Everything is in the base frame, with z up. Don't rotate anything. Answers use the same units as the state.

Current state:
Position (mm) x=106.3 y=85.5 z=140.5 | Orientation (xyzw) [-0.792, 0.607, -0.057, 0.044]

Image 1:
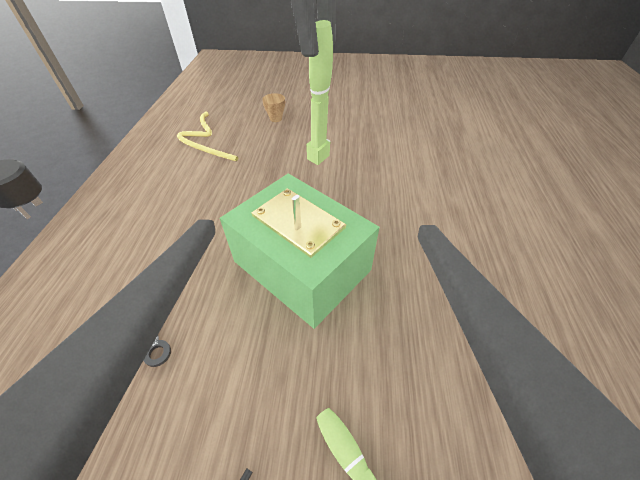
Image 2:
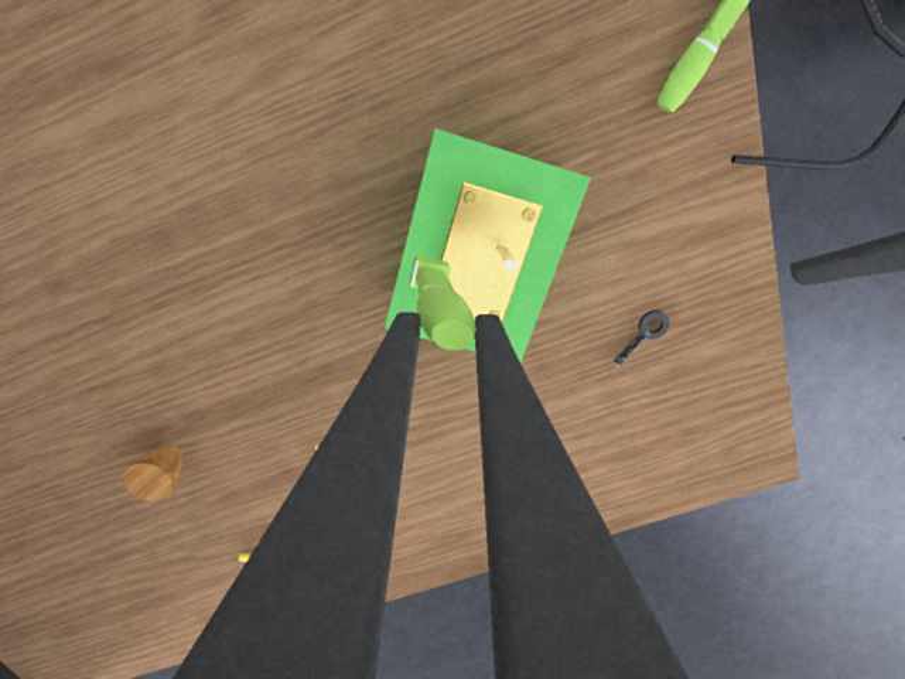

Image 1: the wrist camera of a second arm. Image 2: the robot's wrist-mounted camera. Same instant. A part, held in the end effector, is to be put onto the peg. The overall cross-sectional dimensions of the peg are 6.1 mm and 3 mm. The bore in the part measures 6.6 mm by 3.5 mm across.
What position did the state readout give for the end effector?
x=106.3 y=85.5 z=140.5
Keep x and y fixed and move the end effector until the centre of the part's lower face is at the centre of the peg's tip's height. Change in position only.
x=0.0 y=0.0 z=-10.2
